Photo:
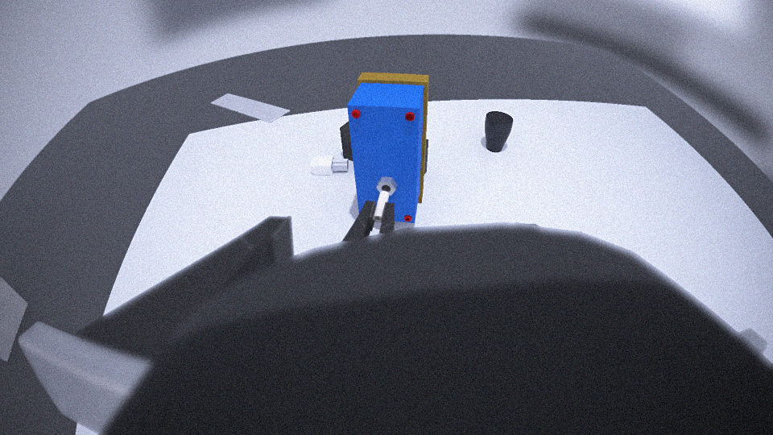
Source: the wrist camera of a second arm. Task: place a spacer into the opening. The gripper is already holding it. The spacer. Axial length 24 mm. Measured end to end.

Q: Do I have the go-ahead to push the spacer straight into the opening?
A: Yes. It's lined up and straight, so slide it straight in.

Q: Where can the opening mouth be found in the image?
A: (386, 188)

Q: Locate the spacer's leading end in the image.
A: (384, 194)

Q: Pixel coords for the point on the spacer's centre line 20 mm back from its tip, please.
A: (379, 214)

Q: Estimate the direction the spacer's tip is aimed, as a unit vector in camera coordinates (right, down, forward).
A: [0.17, -0.70, 0.69]

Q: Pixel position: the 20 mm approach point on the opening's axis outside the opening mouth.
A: (380, 208)

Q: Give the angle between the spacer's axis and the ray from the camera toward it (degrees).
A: 42°

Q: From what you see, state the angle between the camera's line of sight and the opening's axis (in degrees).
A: 41°

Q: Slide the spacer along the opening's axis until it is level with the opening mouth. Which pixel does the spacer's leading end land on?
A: (386, 188)
